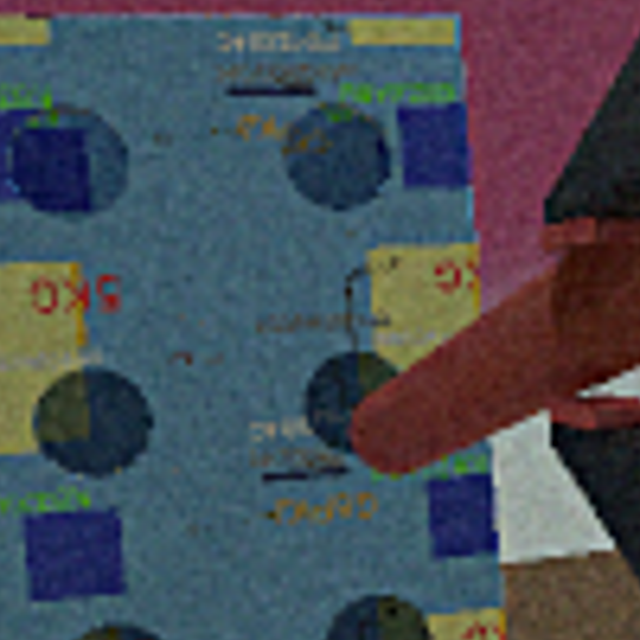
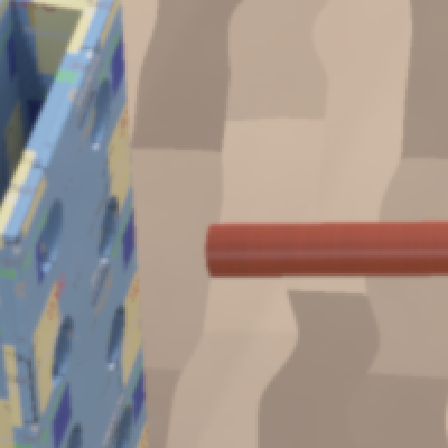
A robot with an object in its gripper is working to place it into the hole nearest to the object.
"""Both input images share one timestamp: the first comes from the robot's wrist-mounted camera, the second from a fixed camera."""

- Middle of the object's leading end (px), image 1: (394,432)
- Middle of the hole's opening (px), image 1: (358,404)
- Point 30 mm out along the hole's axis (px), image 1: (388,413)
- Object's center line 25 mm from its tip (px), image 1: (441,404)
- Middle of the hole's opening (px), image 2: (108,229)
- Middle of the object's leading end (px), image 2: (212,250)
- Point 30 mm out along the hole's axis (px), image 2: (253,254)
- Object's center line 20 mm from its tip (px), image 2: (309,249)
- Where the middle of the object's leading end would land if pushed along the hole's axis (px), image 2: (111,233)
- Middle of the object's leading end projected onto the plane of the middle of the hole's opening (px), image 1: (373,423)

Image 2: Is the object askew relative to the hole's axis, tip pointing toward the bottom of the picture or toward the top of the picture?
Down

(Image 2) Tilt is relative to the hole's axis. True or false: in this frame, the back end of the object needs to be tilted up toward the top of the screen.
False

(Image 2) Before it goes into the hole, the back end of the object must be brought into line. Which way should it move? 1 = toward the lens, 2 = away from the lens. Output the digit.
2

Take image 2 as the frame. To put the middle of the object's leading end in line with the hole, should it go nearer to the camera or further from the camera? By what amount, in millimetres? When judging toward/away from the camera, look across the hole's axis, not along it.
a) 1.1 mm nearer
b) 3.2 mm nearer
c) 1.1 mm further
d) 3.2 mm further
b

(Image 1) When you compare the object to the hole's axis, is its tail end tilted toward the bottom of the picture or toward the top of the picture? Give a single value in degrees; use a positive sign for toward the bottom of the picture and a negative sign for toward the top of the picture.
-10

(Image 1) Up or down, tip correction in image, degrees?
Up 10°
